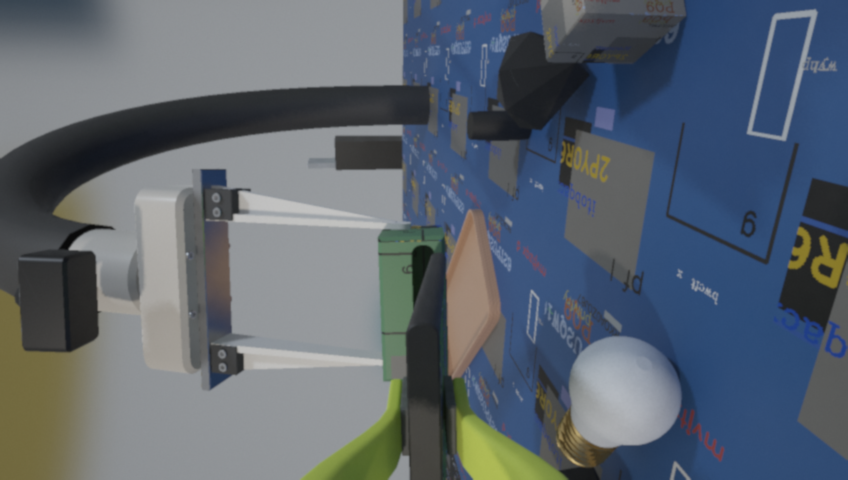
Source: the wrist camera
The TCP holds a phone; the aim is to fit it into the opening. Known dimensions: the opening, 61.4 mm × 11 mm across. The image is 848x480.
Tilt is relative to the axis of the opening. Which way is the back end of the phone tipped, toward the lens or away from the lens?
Toward the lens
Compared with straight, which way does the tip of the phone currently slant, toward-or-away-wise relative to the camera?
Away from the camera
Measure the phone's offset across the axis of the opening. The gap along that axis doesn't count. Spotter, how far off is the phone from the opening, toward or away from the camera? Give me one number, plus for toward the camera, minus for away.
-2.2 mm
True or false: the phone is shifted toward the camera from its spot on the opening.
False
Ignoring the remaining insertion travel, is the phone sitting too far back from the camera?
Yes.
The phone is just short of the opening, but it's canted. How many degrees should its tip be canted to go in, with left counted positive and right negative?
+3°
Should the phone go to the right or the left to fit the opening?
It should go to the left.
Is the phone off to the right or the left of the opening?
It's off to the right.
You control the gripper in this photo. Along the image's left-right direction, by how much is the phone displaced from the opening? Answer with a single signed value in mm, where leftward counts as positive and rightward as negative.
-7.1 mm
